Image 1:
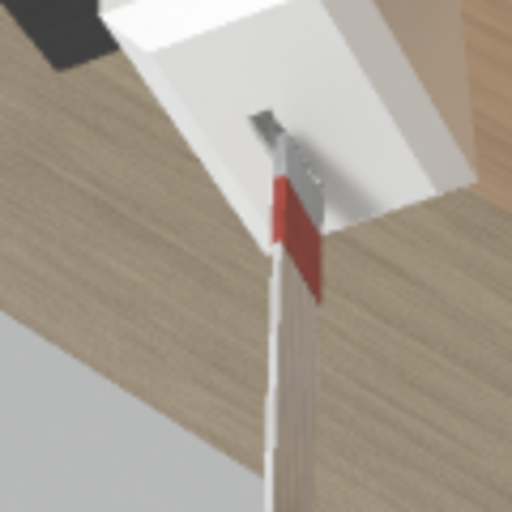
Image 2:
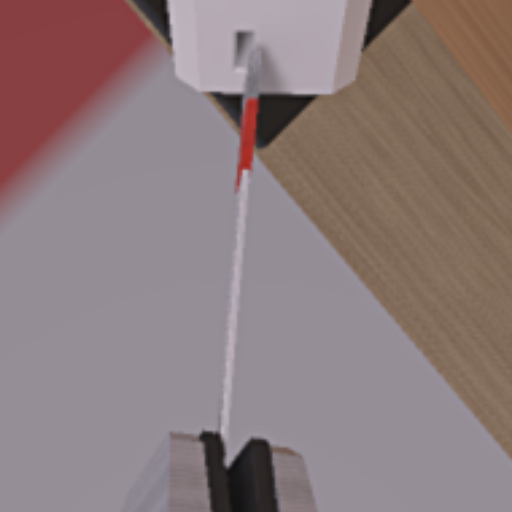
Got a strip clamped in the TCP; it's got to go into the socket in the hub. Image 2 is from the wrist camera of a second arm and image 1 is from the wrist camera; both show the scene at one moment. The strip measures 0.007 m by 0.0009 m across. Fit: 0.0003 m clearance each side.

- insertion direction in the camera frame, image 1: [-0.06, -0.75, 0.66]
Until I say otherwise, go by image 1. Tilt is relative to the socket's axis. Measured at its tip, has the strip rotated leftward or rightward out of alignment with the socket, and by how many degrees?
Rightward, 3°
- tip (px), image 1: (299, 166)
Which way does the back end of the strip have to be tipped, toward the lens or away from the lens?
Toward the lens
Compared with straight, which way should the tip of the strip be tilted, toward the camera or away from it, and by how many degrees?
Away from the camera, 3°
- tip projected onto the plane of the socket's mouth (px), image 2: (253, 58)
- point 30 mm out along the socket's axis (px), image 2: (239, 399)
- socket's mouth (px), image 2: (245, 52)
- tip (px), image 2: (253, 66)
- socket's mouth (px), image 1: (283, 152)
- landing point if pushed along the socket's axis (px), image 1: (299, 159)
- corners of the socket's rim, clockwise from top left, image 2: (236, 32), (254, 32), (253, 71), (236, 71)
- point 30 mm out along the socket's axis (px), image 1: (293, 485)
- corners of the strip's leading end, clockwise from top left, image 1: (274, 134), (287, 131), (323, 197), (311, 200)
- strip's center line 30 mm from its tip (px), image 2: (224, 411)
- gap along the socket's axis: 1 mm
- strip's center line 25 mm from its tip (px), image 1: (291, 454)
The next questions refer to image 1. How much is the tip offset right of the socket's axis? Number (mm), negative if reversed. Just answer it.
1
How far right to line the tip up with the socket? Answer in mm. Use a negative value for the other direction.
-1
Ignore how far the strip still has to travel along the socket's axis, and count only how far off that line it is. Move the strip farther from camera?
No
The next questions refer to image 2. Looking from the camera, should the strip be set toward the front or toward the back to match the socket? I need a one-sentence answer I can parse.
It should be set toward the front.
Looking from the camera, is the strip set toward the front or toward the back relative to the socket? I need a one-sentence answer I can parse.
It is set toward the back.
